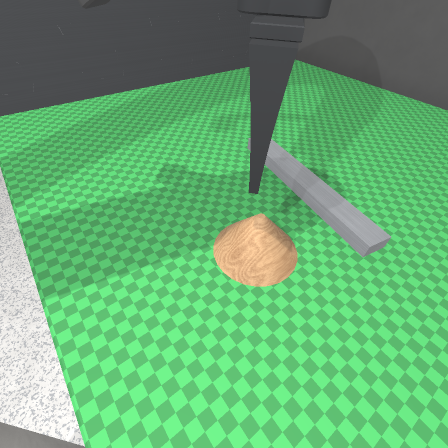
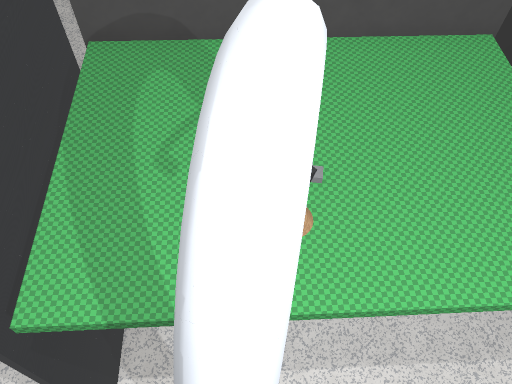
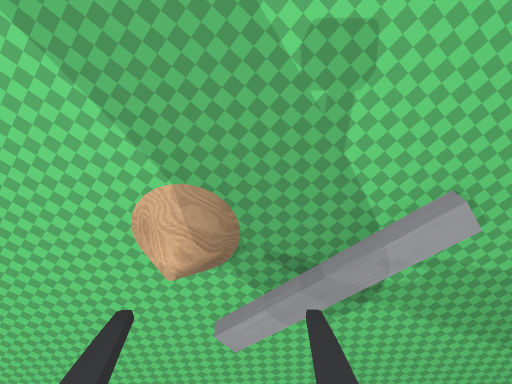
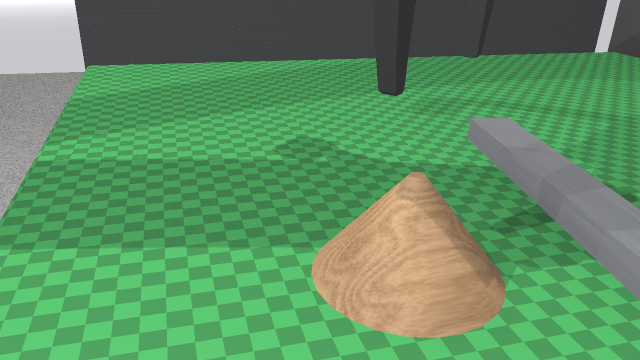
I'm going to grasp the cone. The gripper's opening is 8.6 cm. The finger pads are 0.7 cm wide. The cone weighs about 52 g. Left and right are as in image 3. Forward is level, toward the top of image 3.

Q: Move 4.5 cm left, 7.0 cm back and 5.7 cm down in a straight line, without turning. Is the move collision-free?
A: Yes
